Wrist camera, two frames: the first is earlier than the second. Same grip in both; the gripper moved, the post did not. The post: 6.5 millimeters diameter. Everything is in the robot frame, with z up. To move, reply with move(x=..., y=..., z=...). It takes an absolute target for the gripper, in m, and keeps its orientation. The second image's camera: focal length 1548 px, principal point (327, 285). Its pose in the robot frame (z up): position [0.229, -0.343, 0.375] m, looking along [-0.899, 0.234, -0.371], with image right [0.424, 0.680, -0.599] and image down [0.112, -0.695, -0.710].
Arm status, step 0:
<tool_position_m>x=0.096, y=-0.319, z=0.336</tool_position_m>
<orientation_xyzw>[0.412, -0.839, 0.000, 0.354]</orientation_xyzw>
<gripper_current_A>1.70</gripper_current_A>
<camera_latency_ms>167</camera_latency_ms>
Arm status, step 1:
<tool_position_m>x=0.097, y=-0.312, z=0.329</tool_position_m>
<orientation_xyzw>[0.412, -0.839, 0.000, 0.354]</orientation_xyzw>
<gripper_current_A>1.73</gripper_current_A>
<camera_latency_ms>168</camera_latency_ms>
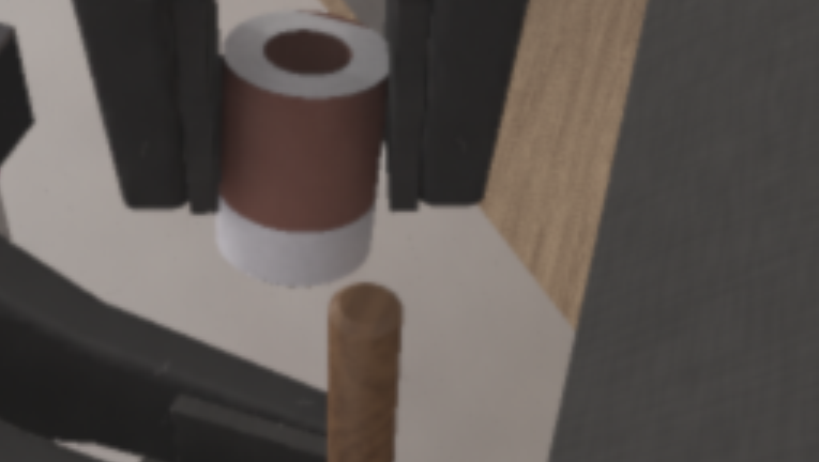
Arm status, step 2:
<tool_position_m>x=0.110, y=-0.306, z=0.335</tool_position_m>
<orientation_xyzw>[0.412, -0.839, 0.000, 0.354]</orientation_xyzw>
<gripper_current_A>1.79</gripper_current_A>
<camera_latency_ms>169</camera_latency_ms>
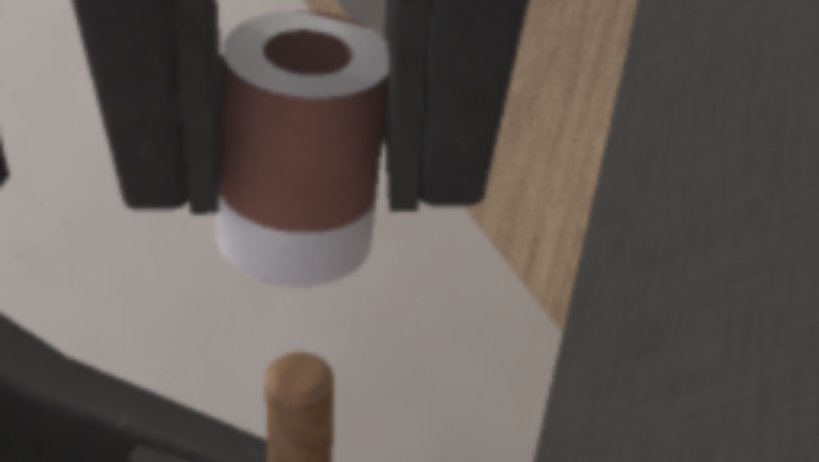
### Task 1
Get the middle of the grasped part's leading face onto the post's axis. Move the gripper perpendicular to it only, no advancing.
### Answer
move(x=0.111, y=-0.307, z=0.334)
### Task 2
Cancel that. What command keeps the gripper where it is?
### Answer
move(x=0.110, y=-0.306, z=0.335)
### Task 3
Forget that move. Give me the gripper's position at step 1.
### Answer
x=0.097, y=-0.312, z=0.329
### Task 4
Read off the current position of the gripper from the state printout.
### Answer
x=0.110, y=-0.306, z=0.335
